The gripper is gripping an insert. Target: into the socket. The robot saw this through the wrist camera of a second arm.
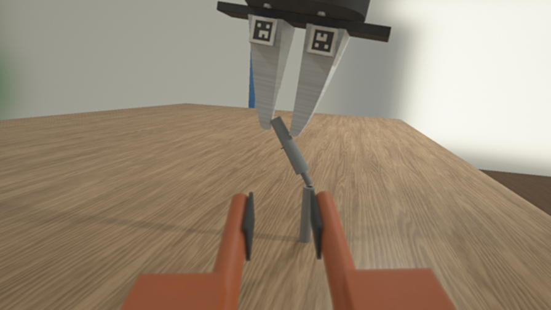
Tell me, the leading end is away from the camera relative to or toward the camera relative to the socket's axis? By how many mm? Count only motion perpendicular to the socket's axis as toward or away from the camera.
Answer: Hard to tell from this view: somewhere between 7.0 mm toward and 4.0 mm away. A closer look or another angle would help.
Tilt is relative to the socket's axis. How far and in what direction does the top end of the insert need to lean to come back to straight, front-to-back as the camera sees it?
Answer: 6° toward the camera
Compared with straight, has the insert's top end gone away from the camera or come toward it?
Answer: Away
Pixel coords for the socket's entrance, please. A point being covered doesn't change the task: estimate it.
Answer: (309, 186)
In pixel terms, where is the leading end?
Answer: (309, 184)
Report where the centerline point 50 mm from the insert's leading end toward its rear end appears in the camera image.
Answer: (277, 123)
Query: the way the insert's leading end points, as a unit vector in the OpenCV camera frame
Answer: [0.47, 0.88, 0.03]
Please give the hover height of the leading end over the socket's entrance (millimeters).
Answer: 2.5 mm
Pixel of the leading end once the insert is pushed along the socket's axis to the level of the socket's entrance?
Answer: (309, 187)
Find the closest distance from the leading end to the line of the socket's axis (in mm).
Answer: 2.3 mm
